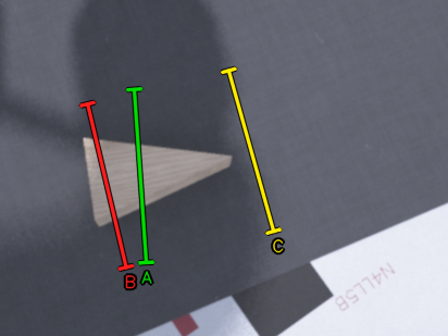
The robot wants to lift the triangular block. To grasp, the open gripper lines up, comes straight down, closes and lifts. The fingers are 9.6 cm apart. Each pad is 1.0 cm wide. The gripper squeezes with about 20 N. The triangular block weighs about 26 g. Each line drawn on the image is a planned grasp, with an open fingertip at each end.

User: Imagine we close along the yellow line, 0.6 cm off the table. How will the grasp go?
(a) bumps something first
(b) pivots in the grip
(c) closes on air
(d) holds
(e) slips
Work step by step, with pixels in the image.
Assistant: Open fingertips: (228, 70) and (273, 231)
Way in: clear.
Between the pads: nothing. They close 0.9 cm to the side of it.
Answer: c
